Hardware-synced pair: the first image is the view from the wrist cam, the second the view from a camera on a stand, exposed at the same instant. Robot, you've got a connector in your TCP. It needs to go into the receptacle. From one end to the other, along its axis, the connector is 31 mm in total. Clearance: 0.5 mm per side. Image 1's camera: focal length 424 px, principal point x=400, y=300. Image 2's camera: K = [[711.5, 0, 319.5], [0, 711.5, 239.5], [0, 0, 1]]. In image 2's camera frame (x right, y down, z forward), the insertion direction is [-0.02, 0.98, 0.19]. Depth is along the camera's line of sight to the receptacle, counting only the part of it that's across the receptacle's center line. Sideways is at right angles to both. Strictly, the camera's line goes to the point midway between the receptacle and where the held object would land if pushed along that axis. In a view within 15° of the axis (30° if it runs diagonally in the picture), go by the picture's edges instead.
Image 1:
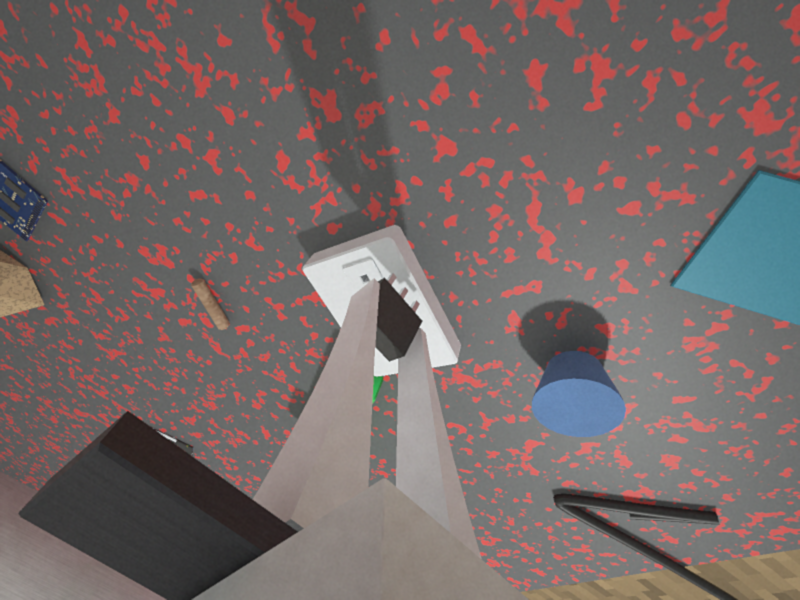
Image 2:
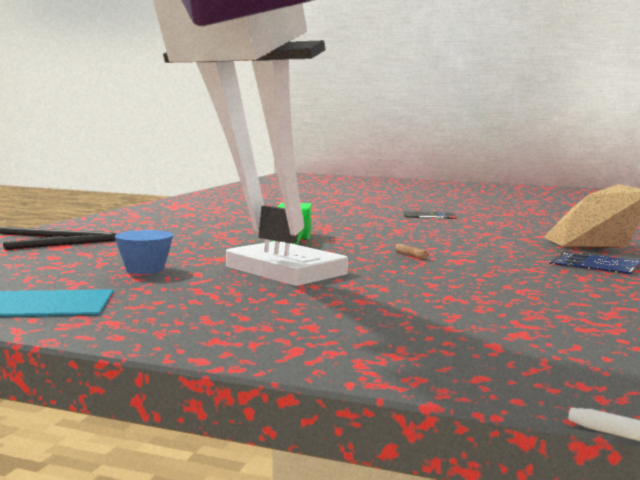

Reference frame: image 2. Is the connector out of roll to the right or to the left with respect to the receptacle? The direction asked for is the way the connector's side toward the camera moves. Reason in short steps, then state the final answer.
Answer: Across its tip, its midline runs from x=264, y=252 to x=287, y=256
Matched to the receptacle, that would run from x=266, y=252 to x=285, y=256
So it's rolled about 15° to the right
Answer: right

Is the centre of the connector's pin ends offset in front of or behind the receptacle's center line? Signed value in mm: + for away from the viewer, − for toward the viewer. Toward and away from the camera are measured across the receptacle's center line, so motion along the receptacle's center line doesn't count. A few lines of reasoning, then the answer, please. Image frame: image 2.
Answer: Image 2: tip at x=276, y=254, receptacle at x=296, y=255
Image 1: tip at x=404, y=289, receptacle at x=373, y=292
Let g be the gap along the axis, d the offset away from image 2's camera, and s the offset to the right in image 2
s ≈ -13.3 mm
In image 2 it looks 0.4 mm out along the axis: 0.98 g + 0.21 d = 0.4
In image 1 it looks -7.7 mm out along the axis: 0.65 g + 0.75 d + 0.12 s = -7.7
Solving: g = 2.6 mm, d = -10.4 mm
Answer: -10.4

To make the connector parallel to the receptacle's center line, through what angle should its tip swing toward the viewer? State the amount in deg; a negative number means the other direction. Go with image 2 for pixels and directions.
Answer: -5

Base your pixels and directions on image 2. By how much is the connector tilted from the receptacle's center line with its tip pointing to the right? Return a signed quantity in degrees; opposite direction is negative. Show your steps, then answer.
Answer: Tip at x=276, y=254
30 mm back along its center line: x=280, y=209
If it were straight, that would be at x=276, y=209
The difference has a component of 4.3 px to the right
At about 1.53 px/mm, that's 4.3 / 1.53 = 2.8 mm
Its tail end leans asin(2.8 / 30) = 5° that way, so its tip points to the left
Answer: -5

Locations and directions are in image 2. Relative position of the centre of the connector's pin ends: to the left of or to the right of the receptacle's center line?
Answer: left

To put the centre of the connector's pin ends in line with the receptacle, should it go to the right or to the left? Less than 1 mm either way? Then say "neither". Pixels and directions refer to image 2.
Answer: right
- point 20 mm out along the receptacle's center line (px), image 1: x=358, y=320
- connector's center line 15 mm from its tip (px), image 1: x=391, y=311
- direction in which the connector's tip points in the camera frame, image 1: [0.37, -0.61, 0.70]
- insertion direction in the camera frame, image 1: [0.26, -0.59, 0.76]
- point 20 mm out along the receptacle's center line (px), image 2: x=296, y=226
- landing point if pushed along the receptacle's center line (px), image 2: x=276, y=258
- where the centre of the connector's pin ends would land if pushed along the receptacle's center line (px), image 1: x=406, y=286

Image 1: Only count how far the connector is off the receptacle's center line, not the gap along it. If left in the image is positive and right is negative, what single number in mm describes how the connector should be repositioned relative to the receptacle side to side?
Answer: +12.1 mm

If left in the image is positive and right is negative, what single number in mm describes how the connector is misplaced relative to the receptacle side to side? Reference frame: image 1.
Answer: -12.1 mm
